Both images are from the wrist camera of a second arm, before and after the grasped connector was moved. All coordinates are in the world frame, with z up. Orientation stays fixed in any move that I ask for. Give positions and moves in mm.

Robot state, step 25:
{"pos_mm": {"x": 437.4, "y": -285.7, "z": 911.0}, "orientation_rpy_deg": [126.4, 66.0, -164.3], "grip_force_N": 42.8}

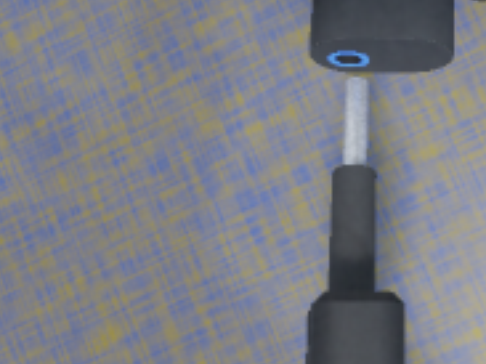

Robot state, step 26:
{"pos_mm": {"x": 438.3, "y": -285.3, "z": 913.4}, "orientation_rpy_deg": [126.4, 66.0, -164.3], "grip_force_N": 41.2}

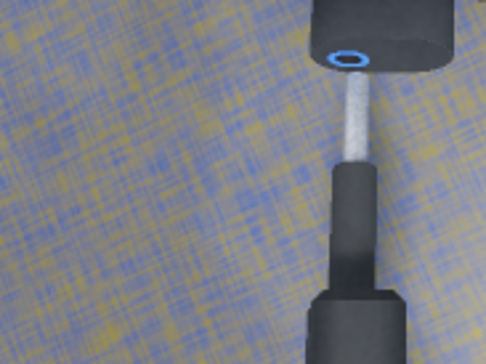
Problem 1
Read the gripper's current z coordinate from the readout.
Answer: 913.4
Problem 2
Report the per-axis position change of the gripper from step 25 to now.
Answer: {"x": 0.9, "y": 0.4, "z": 2.4}
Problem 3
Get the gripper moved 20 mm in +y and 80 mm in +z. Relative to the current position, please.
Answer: {"x": 0.0, "y": 20.0, "z": 80.0}
